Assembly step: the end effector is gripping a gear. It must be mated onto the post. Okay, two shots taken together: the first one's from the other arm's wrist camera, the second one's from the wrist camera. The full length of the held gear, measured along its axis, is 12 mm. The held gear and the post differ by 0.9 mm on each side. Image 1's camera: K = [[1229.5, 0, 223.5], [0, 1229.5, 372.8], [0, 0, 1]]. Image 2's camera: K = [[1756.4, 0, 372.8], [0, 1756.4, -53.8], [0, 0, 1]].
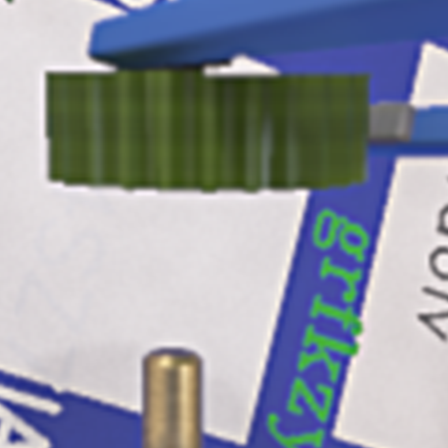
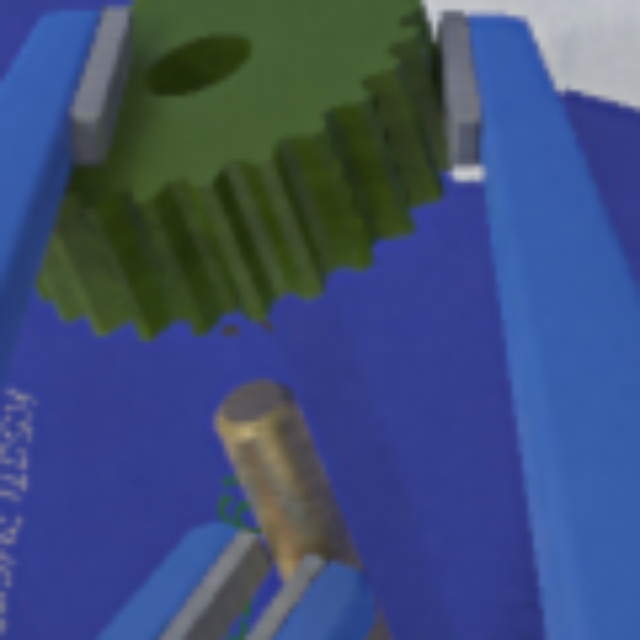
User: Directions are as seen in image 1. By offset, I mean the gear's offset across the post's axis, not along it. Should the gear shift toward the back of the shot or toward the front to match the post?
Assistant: Toward the front

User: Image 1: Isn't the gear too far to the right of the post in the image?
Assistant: Yes

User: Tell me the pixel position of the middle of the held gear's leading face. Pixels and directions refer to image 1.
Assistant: [207, 179]

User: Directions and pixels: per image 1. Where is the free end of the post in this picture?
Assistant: [172, 352]

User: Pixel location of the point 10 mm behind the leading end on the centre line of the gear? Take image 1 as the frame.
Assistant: [207, 89]

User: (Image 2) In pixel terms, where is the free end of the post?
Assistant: [251, 401]

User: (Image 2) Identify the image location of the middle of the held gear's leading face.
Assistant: [247, 187]

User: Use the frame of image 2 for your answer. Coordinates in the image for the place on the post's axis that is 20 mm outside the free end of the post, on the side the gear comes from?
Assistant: [170, 209]

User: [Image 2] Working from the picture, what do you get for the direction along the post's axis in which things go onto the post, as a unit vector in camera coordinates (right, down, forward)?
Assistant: [0.29, 0.87, 0.41]

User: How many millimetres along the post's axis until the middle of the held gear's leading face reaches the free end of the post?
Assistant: 19.2 mm

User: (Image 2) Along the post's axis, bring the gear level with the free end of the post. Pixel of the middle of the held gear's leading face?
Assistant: [319, 371]

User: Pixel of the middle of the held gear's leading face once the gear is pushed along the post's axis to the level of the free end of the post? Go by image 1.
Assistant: [206, 343]
